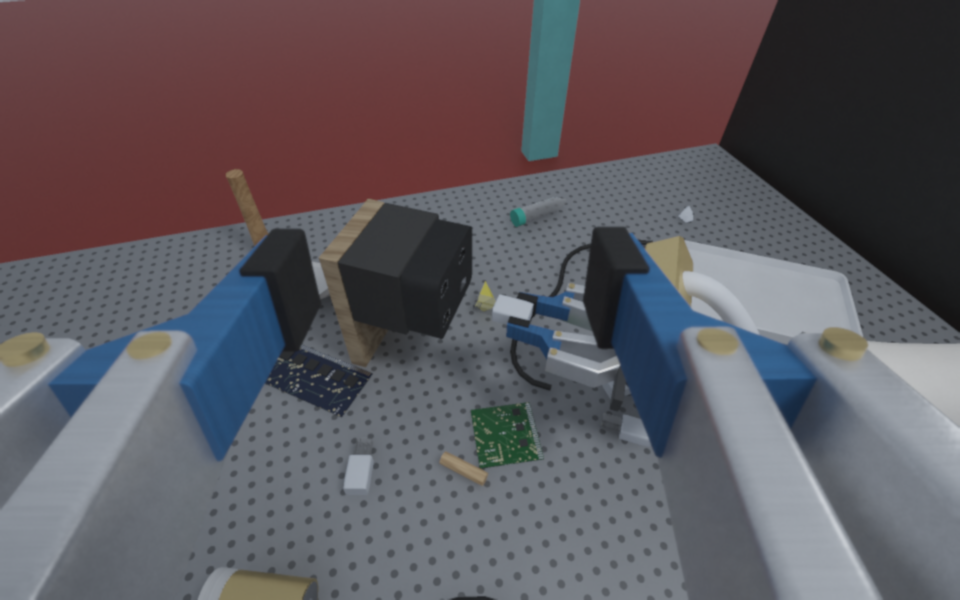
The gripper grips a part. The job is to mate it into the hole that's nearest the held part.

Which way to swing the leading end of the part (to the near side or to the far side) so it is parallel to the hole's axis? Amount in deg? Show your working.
If it were straight, the part would be seen about 78° from end-on
It's seen about 77° from end-on
Its tail end leans 78 - 77 = 1° to the near side, so its leading end points to the far side
Final answer: near side, 1°
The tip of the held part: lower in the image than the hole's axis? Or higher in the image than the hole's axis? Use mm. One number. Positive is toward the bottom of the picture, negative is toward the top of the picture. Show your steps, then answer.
Leading end at [475, 302], hole at [444, 288]
Gap along the axis ≈ 22.6 mm
Pushed straight in, it lands at [446, 295]
Its miss has a component of 5.6 px toward the bottom of the picture
Scale that way ≈ 1.38 px/mm
Offset = 5.6 / 1.38 = 4.1 mm
Final answer: +4.1
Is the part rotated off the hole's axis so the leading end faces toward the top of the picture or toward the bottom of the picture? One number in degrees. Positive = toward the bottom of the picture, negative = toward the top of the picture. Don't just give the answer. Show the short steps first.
Leading end at [475, 302]
30 mm back along its center line: [515, 312]
If it were straight, that would be at [515, 312]
The difference has a component of 0.7 px toward the bottom of the picture
At about 1.4 px/mm, that's 0.7 / 1.4 = 0.5 mm
Its tail end leans asin(0.5 / 30) = 1° that way, so its leading end points toward the top of the picture
Final answer: -1
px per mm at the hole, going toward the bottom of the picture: 1.4
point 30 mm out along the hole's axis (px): [484, 298]
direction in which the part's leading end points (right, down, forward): [-0.94, -0.25, 0.21]
